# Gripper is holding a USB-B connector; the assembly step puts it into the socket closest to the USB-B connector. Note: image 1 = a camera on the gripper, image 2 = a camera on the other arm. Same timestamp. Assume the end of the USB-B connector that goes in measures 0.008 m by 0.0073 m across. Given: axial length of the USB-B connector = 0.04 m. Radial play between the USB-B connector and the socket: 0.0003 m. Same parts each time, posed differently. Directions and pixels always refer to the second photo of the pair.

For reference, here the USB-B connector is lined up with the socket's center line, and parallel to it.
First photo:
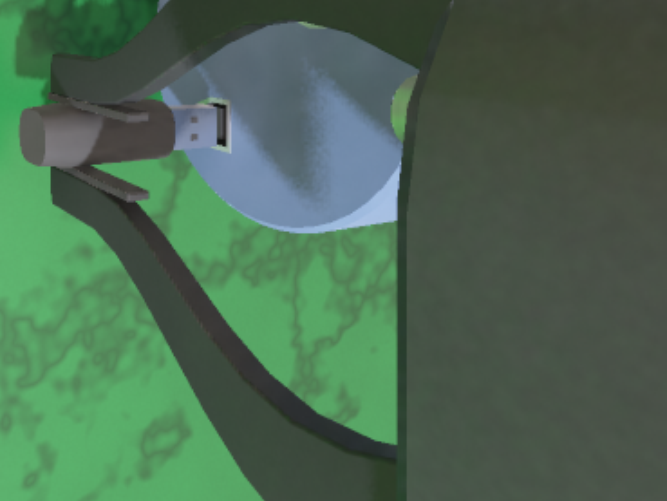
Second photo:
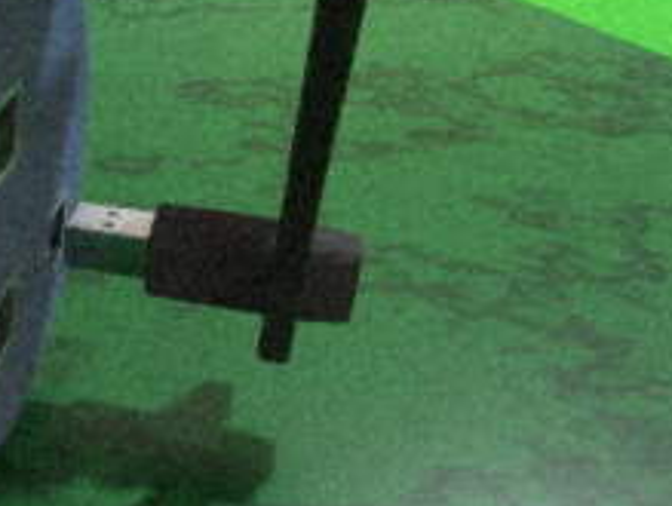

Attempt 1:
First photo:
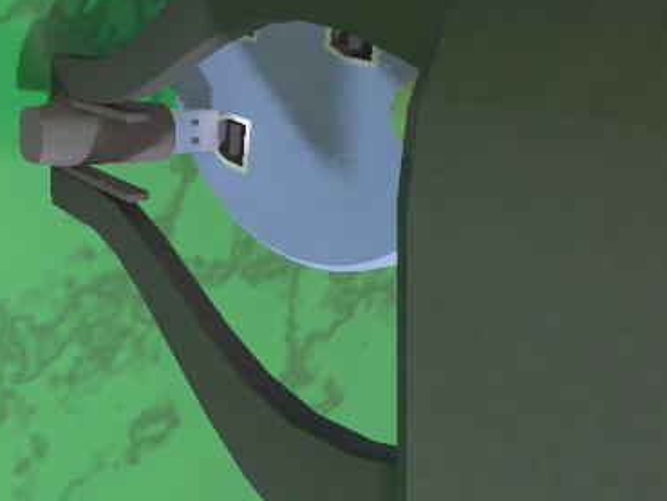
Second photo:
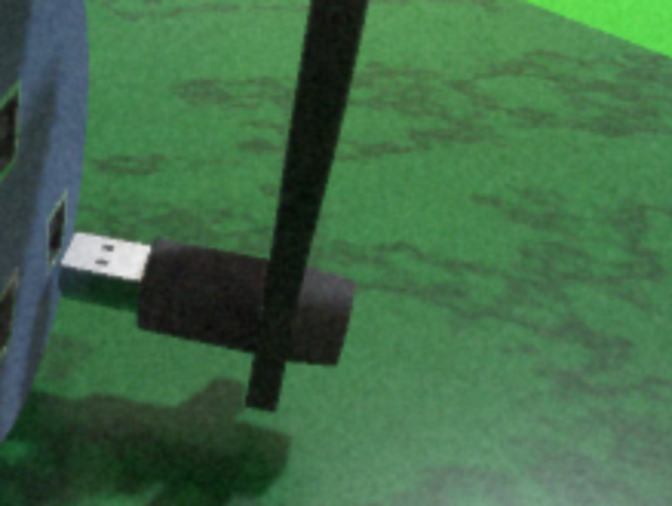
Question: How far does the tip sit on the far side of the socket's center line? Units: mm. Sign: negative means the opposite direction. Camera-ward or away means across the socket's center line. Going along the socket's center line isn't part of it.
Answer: 1.2
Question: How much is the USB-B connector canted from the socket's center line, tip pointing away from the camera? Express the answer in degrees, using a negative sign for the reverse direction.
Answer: 0
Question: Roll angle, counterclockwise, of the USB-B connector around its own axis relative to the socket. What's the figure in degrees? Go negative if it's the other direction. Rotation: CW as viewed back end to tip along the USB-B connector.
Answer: 10
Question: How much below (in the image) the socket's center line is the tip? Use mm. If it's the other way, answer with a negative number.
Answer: 4.6
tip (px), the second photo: (66, 266)
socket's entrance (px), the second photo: (56, 233)
